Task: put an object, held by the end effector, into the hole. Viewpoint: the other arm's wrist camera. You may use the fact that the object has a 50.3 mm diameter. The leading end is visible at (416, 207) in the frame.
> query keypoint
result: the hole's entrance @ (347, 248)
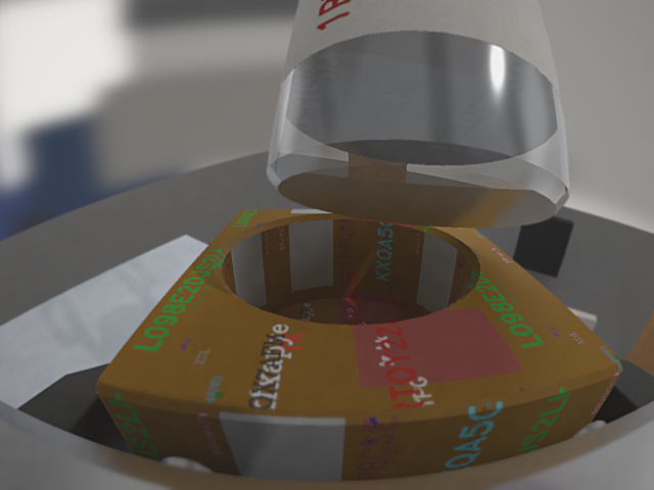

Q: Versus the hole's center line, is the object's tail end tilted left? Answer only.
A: no

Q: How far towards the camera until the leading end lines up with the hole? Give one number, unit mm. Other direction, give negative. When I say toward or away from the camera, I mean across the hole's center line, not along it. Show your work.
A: Leading end at (416, 207), hole at (347, 248)
Gap along the axis ≈ 11.9 mm
Pushed straight in, it lands at (410, 271)
Its miss has a component of 19.5 px closer to the camera
Scale that way ≈ 2.04 px/mm
Offset = 19.5 / 2.04 = 9.6 mm
So: -9.6

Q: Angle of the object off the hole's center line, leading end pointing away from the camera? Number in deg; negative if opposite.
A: -24

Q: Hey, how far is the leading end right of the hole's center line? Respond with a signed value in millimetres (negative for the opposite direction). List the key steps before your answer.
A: Leading end at (416, 207), hole at (347, 248)
Gap along the axis ≈ 11.9 mm
Pushed straight in, it lands at (410, 271)
Its miss has a component of 64.3 px right
Scale that way ≈ 5.12 px/mm
Offset = 64.3 / 5.12 = 12.6 mm
So: +12.6

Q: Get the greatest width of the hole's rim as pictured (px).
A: 251 px

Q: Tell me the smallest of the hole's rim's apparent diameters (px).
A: 103 px

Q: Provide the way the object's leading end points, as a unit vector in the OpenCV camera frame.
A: [-0.11, 0.99, -0.06]

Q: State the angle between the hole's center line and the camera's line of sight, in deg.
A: 68°
